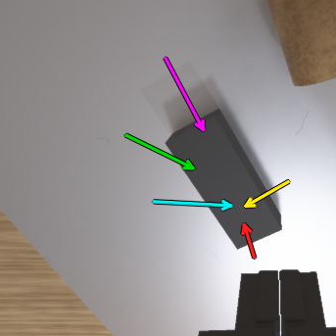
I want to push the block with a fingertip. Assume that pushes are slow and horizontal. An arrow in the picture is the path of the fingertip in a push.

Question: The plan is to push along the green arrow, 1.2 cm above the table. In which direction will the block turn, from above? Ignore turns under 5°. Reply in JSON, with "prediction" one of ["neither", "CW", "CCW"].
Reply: {"prediction": "CW"}
